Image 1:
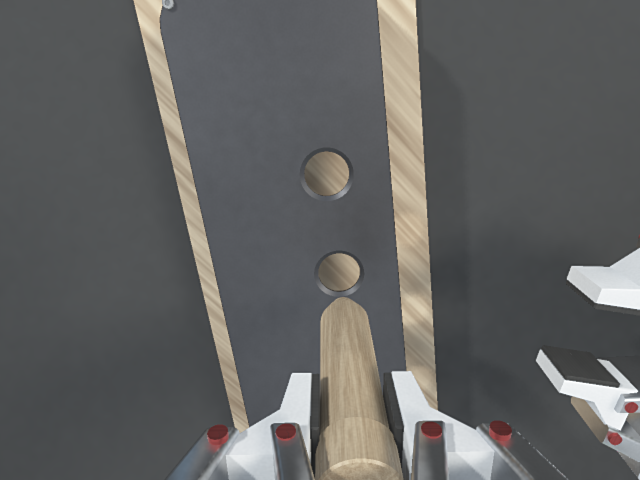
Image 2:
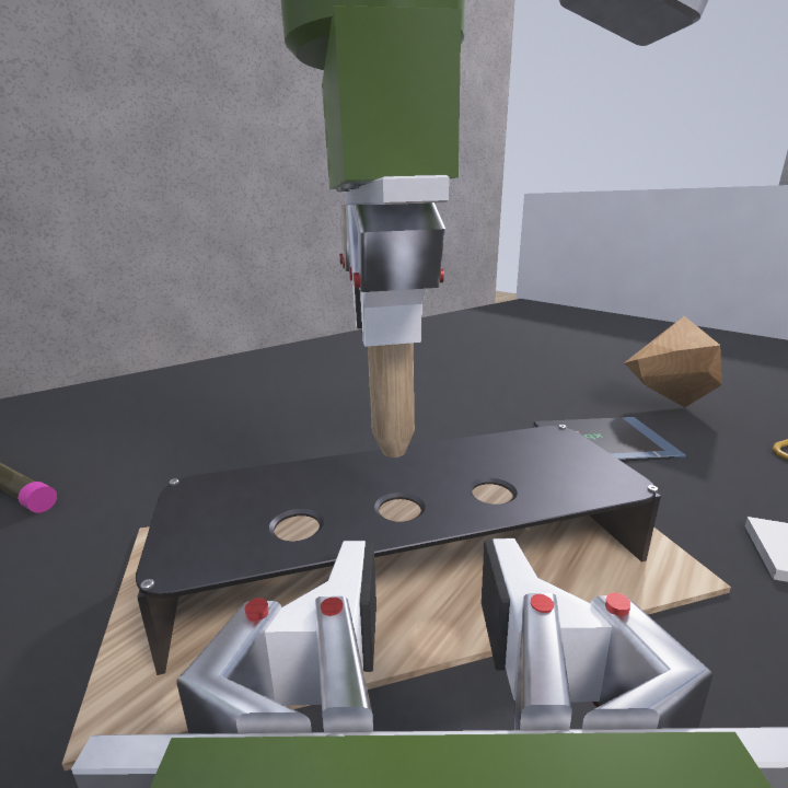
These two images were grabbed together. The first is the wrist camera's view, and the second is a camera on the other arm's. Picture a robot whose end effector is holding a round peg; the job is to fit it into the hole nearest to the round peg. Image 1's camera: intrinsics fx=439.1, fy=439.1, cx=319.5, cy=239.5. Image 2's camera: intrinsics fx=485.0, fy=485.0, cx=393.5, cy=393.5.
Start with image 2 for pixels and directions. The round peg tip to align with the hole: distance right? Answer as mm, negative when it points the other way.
2
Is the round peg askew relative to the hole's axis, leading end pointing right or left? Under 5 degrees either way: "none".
none
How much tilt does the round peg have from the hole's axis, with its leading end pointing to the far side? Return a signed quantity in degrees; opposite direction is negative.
0.7
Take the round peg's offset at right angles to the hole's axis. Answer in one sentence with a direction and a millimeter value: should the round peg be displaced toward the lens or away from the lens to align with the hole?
It should be displaced 1 mm away from the lens.
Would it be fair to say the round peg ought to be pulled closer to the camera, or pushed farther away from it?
pushed
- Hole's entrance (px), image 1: [339, 274]
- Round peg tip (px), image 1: [343, 307]
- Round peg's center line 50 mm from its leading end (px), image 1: [351, 393]
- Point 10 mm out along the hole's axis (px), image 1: [339, 283]
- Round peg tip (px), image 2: [394, 452]
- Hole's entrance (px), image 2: [399, 506]
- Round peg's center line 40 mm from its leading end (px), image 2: [390, 361]
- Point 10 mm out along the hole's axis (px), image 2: [399, 486]
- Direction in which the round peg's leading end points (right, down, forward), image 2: [0.03, 0.93, 0.37]
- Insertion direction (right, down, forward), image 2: [0.01, 0.93, 0.36]
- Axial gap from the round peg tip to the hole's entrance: 28 mm
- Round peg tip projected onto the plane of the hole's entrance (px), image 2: [394, 508]
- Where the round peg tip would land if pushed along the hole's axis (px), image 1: [341, 279]
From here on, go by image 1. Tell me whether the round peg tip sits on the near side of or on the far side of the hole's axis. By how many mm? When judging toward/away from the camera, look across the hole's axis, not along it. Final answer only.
Far side, 3 mm
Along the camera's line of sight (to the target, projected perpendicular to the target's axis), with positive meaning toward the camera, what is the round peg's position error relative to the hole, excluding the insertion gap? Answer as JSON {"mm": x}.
{"mm": -3}
